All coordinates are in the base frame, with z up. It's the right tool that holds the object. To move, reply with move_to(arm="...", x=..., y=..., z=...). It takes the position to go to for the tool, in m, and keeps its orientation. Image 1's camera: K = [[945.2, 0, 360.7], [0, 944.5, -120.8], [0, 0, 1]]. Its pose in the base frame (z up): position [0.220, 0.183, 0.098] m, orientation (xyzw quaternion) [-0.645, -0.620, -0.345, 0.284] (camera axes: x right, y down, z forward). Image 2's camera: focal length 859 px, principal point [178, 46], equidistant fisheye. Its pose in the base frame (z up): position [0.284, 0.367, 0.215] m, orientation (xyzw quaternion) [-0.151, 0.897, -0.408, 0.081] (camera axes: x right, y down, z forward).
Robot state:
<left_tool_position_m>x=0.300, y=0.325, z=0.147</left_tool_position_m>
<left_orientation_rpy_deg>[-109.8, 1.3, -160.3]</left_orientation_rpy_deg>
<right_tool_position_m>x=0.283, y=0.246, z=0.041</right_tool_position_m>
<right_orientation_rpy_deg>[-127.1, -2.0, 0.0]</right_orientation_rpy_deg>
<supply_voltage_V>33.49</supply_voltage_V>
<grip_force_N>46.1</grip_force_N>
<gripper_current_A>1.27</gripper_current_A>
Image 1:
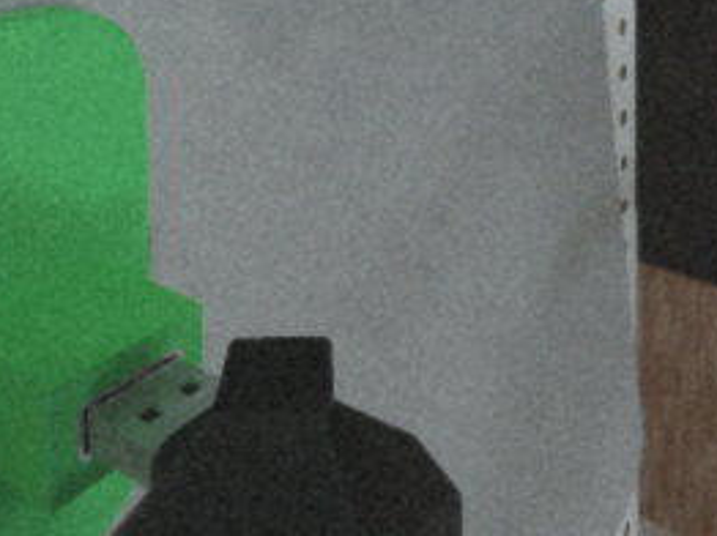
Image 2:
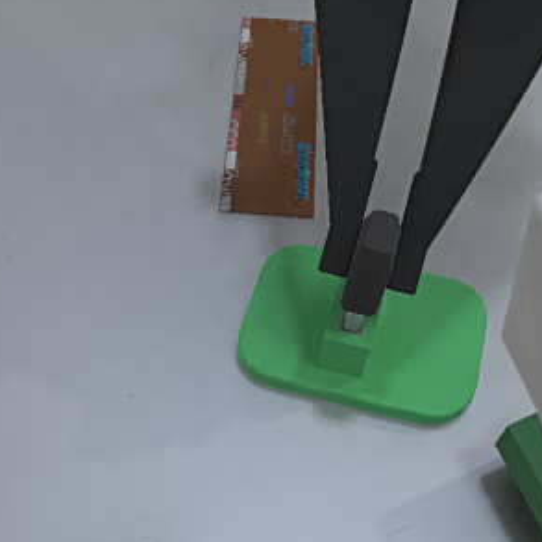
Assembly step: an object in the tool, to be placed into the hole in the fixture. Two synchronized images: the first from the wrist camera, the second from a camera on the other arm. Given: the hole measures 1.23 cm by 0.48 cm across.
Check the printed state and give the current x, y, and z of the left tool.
x=0.300, y=0.325, z=0.147

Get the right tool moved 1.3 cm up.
move_to(arm="right", x=0.283, y=0.246, z=0.054)
